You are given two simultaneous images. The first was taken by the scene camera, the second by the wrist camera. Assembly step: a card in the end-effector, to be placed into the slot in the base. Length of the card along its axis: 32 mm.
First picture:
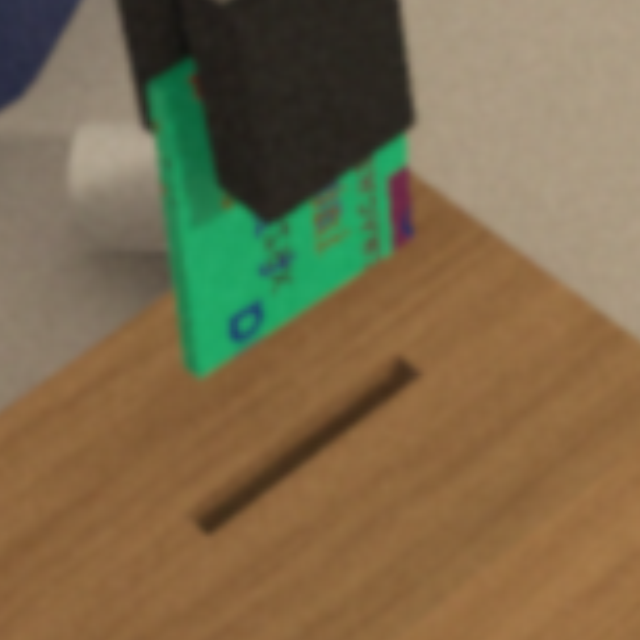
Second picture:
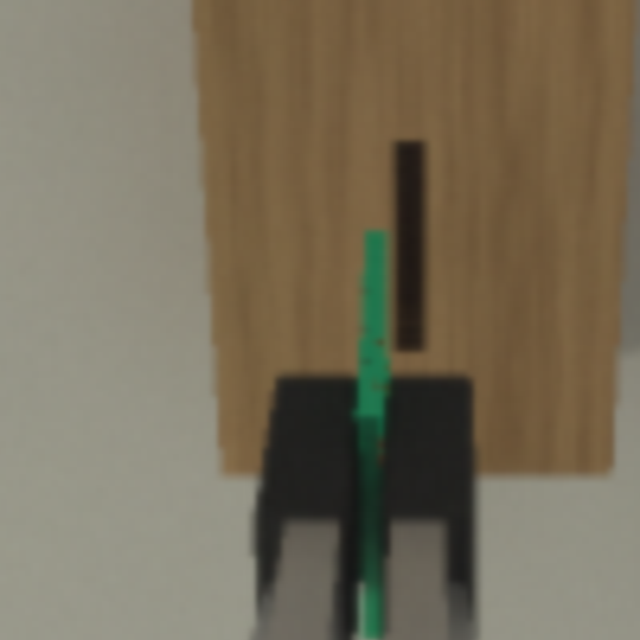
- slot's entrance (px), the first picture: (305,443)
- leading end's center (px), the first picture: (301,302)
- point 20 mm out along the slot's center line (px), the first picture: (279,293)
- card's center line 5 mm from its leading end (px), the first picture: (296,260)
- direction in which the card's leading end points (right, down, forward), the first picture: [0.02, 0.80, 0.60]
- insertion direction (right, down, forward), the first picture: [0.06, 0.77, 0.64]
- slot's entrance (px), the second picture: (409,248)
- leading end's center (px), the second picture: (377,337)
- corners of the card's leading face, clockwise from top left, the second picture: (365,230), (386,229), (389,437), (369,437)
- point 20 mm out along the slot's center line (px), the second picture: (407,331)
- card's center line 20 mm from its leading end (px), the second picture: (374,451)
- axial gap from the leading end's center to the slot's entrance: 20.8 mm
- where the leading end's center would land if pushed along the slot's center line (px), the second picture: (383,250)
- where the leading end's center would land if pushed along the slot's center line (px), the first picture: (327,459)
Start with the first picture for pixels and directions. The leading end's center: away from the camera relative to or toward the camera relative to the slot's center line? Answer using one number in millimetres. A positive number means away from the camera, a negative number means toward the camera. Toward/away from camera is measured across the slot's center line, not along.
-2.3
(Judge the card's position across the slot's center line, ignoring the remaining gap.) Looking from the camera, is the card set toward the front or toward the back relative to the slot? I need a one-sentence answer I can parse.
It is set toward the front.
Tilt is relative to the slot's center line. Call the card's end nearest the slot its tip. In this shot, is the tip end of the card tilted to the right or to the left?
It's tilted to the left.
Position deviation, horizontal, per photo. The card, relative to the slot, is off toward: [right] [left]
Right
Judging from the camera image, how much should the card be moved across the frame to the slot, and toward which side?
1.7 mm toward the left
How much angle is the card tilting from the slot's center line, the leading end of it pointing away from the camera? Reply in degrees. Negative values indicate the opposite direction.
-2.6
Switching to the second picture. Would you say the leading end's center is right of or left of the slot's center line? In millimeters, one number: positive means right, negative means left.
-2.9
